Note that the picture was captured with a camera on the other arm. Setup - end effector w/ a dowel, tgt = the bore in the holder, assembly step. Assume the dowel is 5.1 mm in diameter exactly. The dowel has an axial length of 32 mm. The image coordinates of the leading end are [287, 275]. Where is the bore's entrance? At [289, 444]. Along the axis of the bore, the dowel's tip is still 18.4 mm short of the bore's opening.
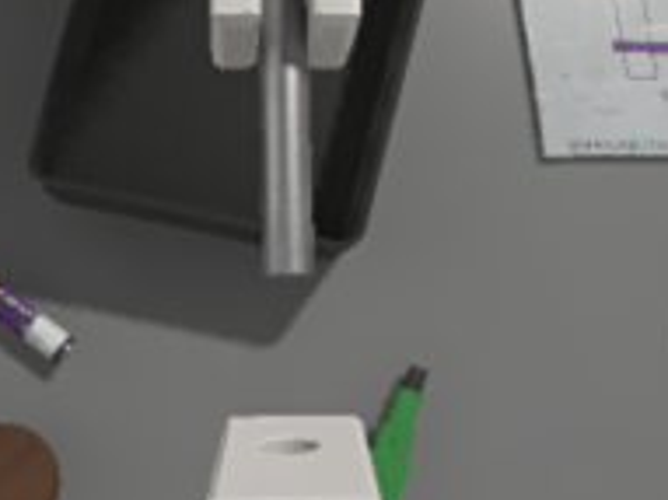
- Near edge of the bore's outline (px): [289, 453]
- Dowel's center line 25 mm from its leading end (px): [283, 43]
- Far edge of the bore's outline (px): [289, 436]
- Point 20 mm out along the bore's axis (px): [287, 259]
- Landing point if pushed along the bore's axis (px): [290, 445]
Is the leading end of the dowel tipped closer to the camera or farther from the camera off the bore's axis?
Closer
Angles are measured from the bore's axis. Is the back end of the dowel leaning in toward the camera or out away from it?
away
